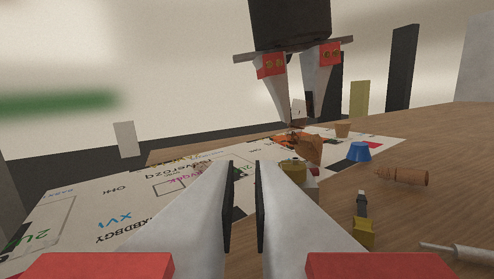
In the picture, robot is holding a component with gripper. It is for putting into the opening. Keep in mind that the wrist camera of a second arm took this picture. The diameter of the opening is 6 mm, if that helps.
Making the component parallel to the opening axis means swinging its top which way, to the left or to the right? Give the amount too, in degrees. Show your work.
Tip at (291, 147)
30 mm back along its center line: (297, 118)
If it were straight, that would be at (290, 117)
The difference has a component of 7.4 px to the right
At about 1.05 px/mm, that's 7.4 / 1.05 = 7.0 mm
Its top leans asin(7.0 / 30) = 13° that way, so its tip points to the left
=> 13° left

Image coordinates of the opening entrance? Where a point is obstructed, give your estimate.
(295, 158)

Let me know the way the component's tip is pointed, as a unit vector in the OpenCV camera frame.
[-0.17, 0.96, 0.24]

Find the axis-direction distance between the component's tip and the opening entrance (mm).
11.2

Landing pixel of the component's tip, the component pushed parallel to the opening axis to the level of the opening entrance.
(291, 157)

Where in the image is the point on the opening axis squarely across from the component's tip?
(295, 147)
